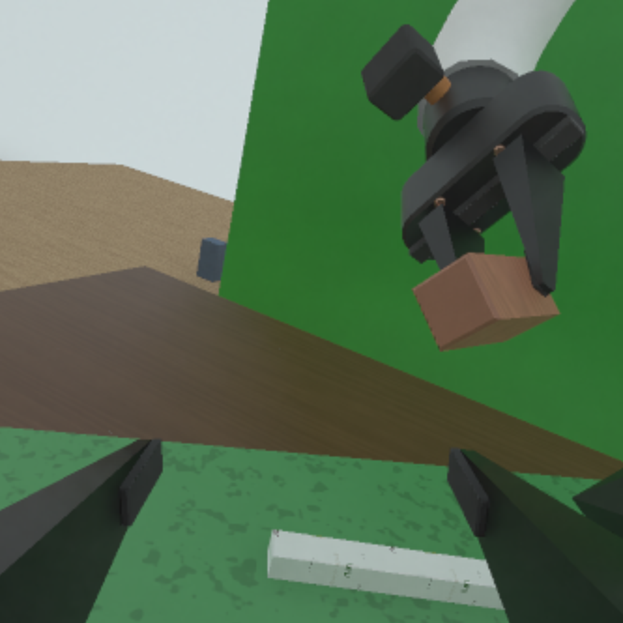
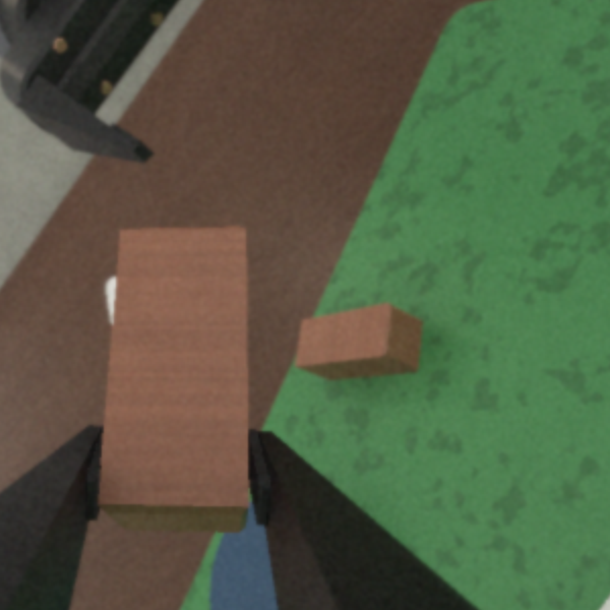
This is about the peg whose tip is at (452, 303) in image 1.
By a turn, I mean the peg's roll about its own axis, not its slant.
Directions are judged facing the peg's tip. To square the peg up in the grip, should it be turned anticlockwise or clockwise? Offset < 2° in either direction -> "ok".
anticlockwise
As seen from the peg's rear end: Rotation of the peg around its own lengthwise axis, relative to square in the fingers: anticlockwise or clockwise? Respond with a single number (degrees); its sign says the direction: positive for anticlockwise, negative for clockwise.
5
